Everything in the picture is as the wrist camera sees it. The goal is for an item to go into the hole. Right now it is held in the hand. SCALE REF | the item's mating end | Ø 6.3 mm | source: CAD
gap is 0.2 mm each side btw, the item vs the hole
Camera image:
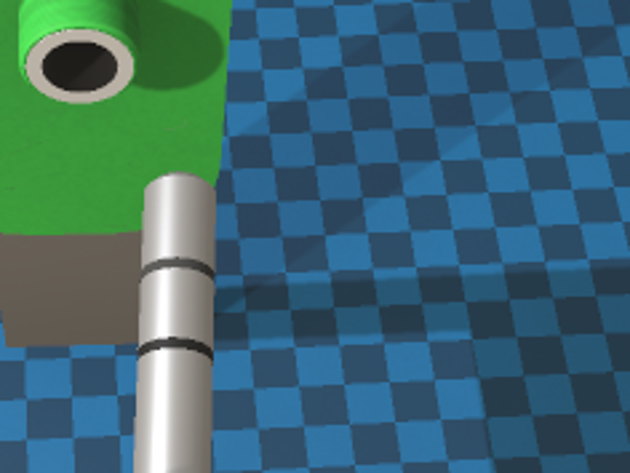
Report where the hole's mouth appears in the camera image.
x=80, y=67

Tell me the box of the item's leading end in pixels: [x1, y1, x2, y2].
[155, 171, 205, 198]

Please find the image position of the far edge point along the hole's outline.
x=81, y=92

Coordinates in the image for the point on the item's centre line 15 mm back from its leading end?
x=175, y=337

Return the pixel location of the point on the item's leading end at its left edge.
x=155, y=184

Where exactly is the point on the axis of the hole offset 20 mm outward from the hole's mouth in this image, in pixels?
x=83, y=253

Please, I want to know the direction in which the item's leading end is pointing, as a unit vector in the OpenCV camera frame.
[0.03, -0.93, 0.37]

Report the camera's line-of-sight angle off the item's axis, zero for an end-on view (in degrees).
58

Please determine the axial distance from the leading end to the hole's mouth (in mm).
10.2

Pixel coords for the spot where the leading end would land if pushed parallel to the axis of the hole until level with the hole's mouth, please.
x=175, y=95

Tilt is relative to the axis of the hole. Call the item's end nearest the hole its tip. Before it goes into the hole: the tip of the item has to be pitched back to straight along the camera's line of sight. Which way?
Away from the lens

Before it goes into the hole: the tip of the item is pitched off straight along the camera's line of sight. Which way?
Toward the lens

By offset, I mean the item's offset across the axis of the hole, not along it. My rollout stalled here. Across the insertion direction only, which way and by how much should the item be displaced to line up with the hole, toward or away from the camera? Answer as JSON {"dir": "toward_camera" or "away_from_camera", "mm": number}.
{"dir": "toward_camera", "mm": 4.2}

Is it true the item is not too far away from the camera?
No

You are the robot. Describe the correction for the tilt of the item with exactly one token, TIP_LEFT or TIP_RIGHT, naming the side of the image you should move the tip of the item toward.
TIP_LEFT

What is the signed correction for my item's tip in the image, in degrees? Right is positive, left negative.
-4°
